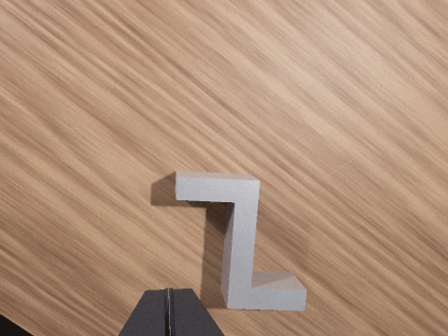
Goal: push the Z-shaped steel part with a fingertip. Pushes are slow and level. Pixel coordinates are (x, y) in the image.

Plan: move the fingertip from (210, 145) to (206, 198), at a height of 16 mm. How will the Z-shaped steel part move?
It slides, and turns counterclockwise by about 10° (seen from above).
